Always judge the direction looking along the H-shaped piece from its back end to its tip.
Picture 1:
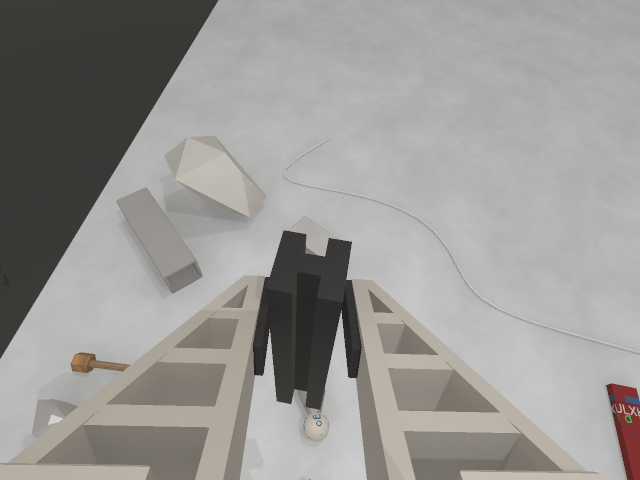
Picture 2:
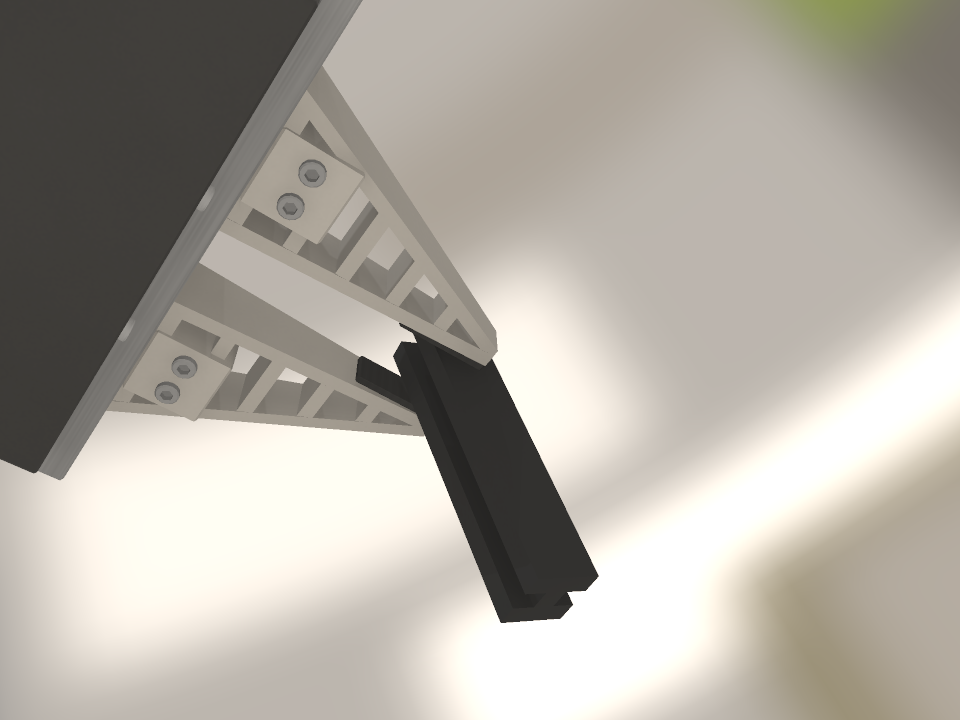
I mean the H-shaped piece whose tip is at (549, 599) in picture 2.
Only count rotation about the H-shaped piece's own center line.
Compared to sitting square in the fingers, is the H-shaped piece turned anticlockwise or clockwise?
Clockwise
